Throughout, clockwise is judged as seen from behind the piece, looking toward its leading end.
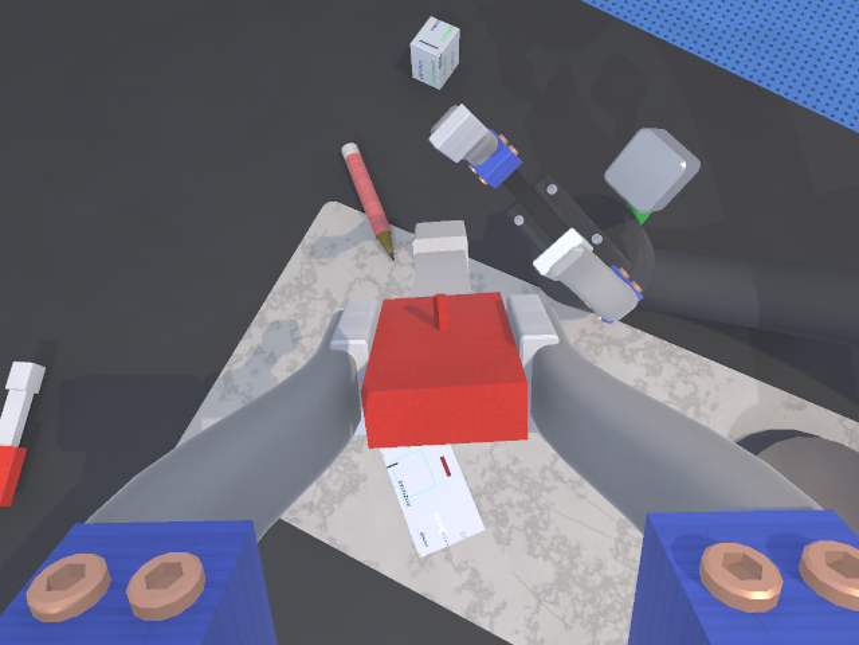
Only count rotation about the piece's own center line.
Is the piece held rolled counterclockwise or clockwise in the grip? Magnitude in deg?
counterclockwise, 2°
